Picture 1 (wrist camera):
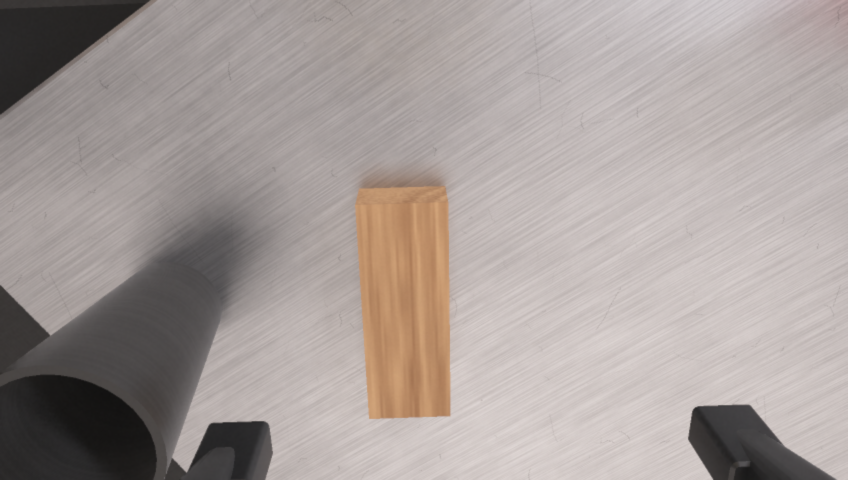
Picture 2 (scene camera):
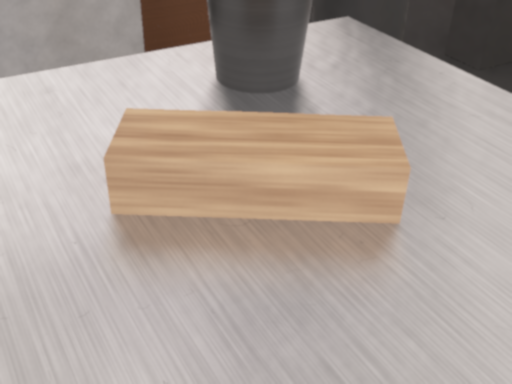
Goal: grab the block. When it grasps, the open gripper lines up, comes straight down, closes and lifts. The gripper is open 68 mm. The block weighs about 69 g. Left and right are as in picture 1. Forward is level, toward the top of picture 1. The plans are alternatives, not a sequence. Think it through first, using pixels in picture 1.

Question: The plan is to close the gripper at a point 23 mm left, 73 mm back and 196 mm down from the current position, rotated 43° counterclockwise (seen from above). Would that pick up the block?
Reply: Open fingertips: (336, 344) and (435, 255)
Their height above the table: 12 mm
Way in: a finger hits the block at (447, 248).
Answer: No.

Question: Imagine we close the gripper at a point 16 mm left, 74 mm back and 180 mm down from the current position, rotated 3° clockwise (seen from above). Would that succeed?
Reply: Open fingertips: (325, 315) and (472, 317)
Their height above the table: 28 mm
Way in: clear.
Between the pads: nothing. They close 2 mm short of it.
Answer: No.

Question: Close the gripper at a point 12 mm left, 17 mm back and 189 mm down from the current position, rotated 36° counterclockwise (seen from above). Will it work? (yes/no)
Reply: Open fingertips: (348, 236) and (469, 147)
Their height above the table: 19 mm
Way in: clear.
The fingers overlap it by 7 mm from their tips.
They meet a corner or a slope.
That's too steep for friction to hold.
Answer: no
